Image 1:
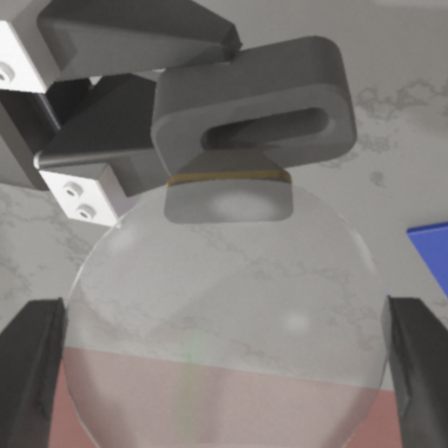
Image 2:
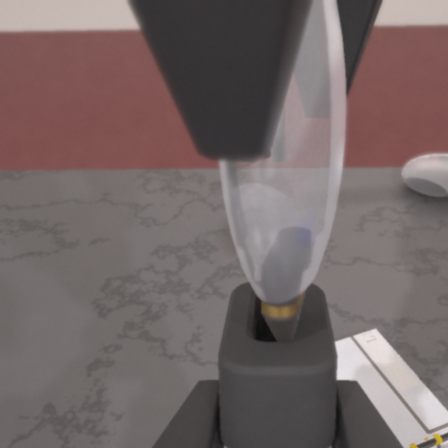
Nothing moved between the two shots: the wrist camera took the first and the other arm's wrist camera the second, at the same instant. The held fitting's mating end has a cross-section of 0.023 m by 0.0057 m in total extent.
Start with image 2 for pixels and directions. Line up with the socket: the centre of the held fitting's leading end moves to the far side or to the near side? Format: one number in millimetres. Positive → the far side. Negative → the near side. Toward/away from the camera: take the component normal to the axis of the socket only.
7.9

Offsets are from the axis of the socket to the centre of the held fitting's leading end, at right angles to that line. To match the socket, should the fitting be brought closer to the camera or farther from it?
Farther

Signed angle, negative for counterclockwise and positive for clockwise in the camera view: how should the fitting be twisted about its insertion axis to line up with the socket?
-9°

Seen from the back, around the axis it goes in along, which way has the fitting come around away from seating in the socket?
Clockwise

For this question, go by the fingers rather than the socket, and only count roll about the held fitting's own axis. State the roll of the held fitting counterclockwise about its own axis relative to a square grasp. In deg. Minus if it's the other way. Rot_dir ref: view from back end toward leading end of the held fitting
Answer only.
5

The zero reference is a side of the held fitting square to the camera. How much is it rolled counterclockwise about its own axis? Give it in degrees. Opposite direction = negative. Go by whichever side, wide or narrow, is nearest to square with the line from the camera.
-8

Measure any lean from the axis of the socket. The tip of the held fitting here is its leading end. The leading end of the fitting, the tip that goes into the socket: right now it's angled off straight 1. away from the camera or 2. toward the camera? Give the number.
1

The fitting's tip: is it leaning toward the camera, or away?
away
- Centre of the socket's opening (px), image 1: (267, 132)
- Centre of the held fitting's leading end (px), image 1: (230, 154)
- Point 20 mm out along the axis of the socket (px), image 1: (273, 213)
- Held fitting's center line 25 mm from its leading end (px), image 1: (226, 259)
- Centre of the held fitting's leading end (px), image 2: (288, 325)
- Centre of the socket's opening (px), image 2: (270, 310)
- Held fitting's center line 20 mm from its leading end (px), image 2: (288, 217)
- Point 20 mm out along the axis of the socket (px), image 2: (270, 208)
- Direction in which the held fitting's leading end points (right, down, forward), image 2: [0.01, 0.93, 0.36]
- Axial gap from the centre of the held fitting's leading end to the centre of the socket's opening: 0.6 mm
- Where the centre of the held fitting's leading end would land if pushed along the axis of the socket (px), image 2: (288, 329)
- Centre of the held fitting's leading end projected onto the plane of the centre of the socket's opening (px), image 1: (230, 152)
